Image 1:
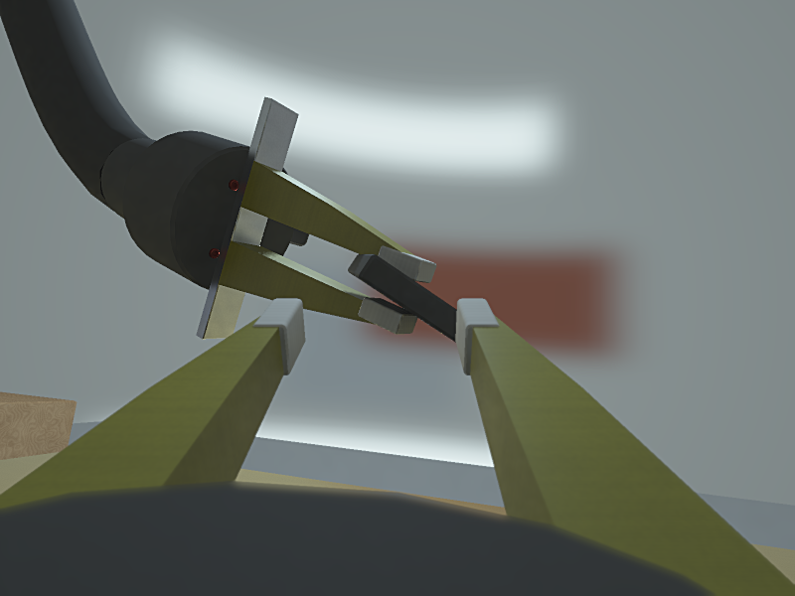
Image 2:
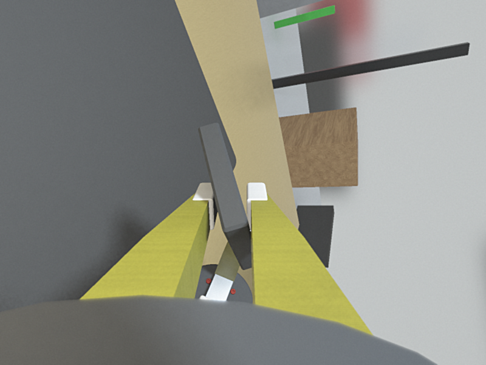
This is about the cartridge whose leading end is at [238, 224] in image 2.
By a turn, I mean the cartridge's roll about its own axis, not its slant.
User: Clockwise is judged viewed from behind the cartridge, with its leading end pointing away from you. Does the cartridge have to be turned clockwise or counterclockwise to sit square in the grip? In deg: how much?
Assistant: clockwise, 15°
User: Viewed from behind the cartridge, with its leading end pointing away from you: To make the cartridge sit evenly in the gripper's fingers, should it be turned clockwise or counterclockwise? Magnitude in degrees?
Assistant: clockwise, 15°
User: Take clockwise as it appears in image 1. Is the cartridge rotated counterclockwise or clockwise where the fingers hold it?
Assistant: clockwise
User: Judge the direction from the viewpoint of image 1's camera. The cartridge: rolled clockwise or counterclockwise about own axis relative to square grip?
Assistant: clockwise
